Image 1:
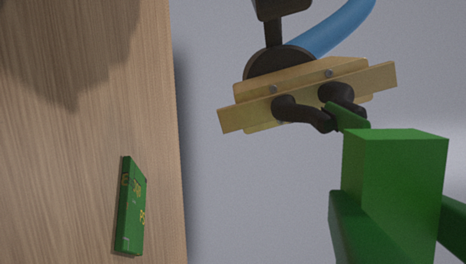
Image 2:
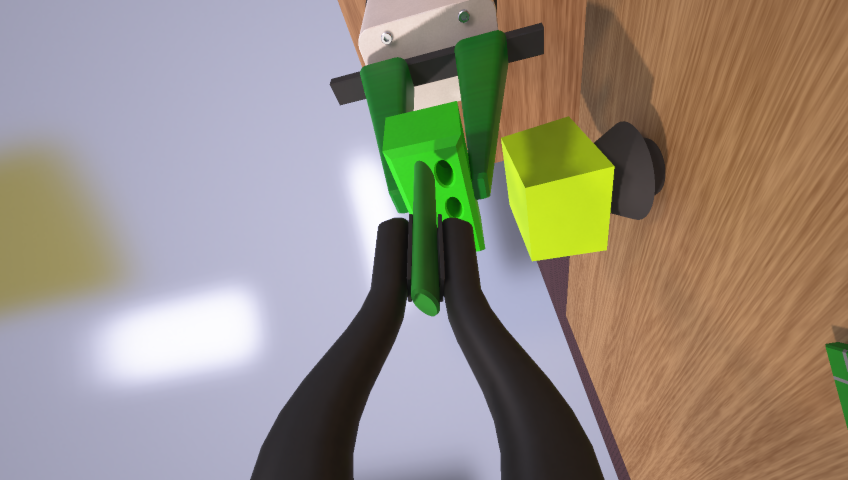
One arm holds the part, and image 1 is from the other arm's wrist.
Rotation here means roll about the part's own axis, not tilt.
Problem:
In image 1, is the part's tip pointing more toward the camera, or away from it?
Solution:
Toward

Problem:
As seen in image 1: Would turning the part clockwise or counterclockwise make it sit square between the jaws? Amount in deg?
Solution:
Counterclockwise, 22°
